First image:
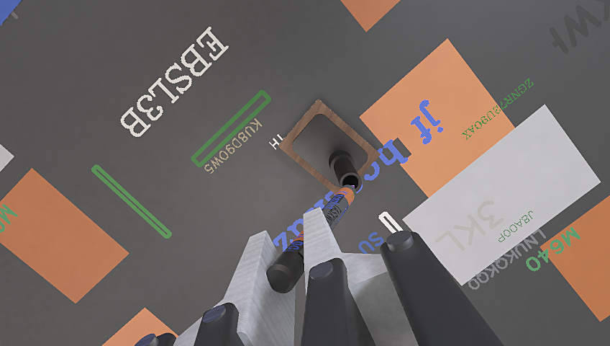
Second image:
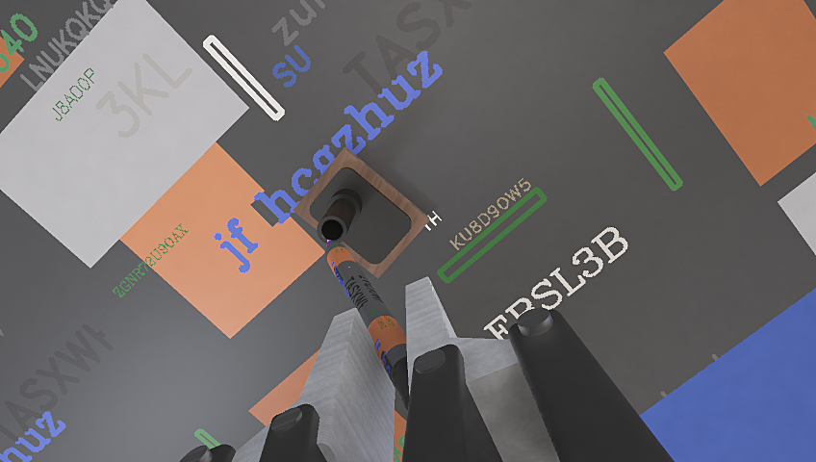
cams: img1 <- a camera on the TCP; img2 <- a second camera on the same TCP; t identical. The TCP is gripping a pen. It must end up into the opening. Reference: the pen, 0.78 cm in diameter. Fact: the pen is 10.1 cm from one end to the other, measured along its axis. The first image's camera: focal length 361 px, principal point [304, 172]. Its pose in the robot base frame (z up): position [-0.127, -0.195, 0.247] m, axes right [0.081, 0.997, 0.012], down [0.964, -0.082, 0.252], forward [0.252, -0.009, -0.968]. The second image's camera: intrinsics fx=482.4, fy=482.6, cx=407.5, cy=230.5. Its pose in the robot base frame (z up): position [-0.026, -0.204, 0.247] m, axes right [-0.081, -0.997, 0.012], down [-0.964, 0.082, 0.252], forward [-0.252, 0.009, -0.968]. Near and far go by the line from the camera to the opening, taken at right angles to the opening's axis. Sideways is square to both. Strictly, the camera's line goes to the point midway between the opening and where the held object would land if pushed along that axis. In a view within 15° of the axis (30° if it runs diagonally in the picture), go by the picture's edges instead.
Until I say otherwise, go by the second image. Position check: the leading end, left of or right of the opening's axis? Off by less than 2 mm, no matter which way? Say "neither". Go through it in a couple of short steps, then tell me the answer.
Leading end at [328, 240], opening at [331, 230]
Gap along the axis ≈ 9.6 mm
Pushed straight in, it lands at [331, 234]
Its miss has a component of 1.7 px right
Scale that way ≈ 2.56 px/mm
Offset = 1.7 / 2.56 = 0.7 mm
So: neither
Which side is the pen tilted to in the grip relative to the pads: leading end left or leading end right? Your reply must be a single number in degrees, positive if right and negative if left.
-16
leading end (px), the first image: [353, 185]
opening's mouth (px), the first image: [350, 183]
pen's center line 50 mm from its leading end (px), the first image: [329, 216]
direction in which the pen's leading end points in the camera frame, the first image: [0.31, -0.20, 0.93]
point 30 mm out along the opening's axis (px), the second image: [319, 253]
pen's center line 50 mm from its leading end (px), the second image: [360, 293]
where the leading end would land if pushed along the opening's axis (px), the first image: [350, 180]
